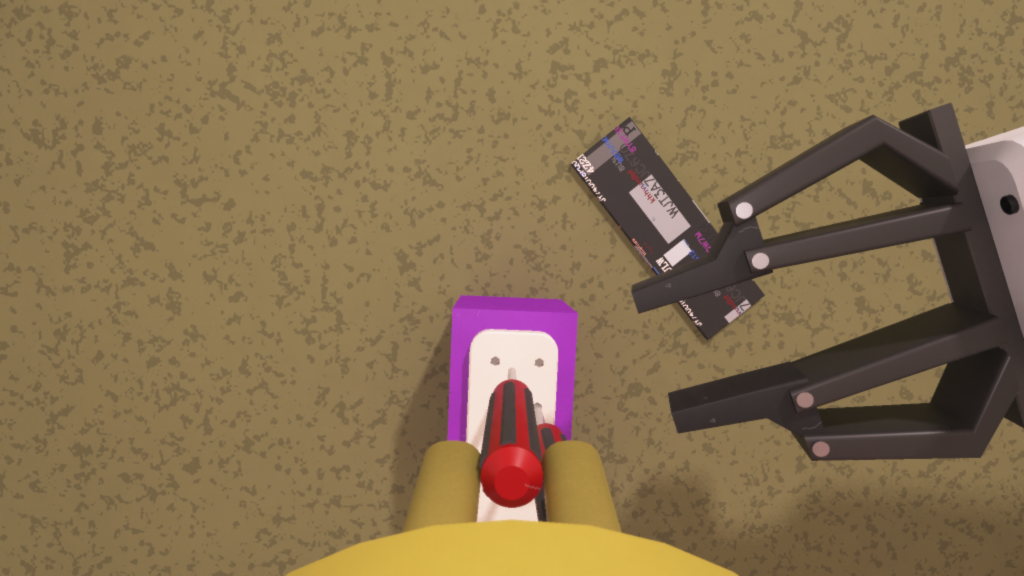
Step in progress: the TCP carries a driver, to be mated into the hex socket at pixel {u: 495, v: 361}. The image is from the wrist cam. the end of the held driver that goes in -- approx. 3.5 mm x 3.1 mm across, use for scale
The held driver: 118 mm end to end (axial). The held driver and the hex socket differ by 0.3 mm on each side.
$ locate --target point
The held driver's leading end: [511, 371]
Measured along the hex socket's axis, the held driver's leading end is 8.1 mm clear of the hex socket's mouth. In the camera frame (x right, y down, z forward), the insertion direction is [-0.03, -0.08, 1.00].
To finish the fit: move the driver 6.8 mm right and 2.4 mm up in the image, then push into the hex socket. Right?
Not yet. That move goes the wrong way. Roll the driver 3 degrees clockwise, as seen from its tail end. Shift the driver 6.8 mm left and 2.4 mm up in the image. Then slide it straight in.

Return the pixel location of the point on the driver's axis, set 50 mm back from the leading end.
[511, 401]

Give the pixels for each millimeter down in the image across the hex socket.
2.3

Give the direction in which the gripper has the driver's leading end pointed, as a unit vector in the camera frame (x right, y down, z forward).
[0.00, -0.05, 1.00]

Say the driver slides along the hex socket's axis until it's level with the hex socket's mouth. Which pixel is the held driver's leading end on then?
[511, 367]

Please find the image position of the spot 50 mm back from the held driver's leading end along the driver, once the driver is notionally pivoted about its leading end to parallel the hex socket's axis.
[516, 404]
